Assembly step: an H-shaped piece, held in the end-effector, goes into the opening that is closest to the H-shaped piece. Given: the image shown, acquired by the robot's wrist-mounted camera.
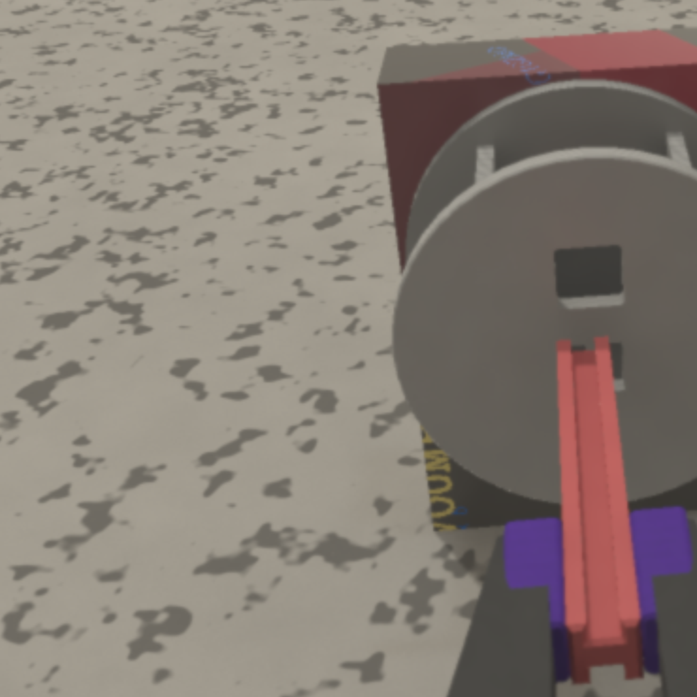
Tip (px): (584, 360)
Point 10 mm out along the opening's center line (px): (598, 399)
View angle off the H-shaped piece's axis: 27°
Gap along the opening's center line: 6.4 mm
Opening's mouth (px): (595, 368)

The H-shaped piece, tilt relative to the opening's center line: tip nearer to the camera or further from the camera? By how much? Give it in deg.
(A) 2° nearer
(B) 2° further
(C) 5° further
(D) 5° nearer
C

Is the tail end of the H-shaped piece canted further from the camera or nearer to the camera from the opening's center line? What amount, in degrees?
5° nearer

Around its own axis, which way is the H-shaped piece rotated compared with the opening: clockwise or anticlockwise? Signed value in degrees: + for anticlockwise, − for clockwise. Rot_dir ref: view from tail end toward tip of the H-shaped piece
1

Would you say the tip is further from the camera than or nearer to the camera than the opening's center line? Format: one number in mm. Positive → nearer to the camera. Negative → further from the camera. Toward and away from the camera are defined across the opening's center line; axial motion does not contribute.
5.9

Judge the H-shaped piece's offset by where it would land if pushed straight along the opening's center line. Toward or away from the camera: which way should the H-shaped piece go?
Away from the camera
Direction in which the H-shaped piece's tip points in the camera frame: [-0.06, -0.34, 0.94]
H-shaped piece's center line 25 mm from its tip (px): (589, 432)
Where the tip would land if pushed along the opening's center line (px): (582, 341)
